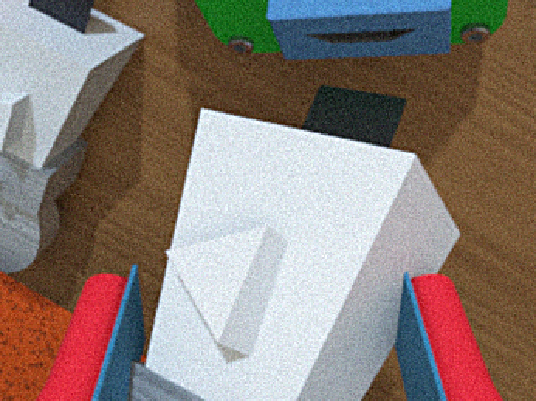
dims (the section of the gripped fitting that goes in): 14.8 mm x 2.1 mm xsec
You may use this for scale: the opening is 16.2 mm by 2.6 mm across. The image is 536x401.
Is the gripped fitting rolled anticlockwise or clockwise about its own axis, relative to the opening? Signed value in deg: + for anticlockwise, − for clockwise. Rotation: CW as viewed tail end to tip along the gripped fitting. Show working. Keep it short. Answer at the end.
Across its tip, its midline runs from (326, 87) to (405, 101)
Matched to the opening, that would run from (324, 83) to (407, 105)
So it's rolled about 12° anticlockwise
Answer: 12
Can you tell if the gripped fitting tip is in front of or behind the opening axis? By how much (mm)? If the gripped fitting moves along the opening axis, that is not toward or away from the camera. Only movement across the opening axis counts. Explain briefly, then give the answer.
Tip at (364, 94), opening at (360, 37)
Gap along the axis ≈ 11.3 mm
Pushed straight in, it lands at (366, 32)
Its miss has a component of 4.7 px toward the viewer
Scale that way ≈ 3.36 px/mm
Offset = 4.7 / 3.36 = 1.4 mm
Answer: In front, 1.4 mm
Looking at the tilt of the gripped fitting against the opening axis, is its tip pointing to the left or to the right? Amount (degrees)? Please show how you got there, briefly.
Tip at (364, 94)
30 mm back along its center line: (290, 280)
If it were straight, that would be at (358, 294)
The difference has a component of 68.6 px to the left
At about 7.43 px/mm, that's 68.6 / 7.43 = 9.2 mm
Its tail end leans asin(9.2 / 30) = 18° that way, so its tip points to the right
Answer: Right, 18°
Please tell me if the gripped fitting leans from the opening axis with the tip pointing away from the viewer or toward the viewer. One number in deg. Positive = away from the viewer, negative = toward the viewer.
-3
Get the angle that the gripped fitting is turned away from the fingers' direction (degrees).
48°
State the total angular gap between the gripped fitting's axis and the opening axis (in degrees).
18°
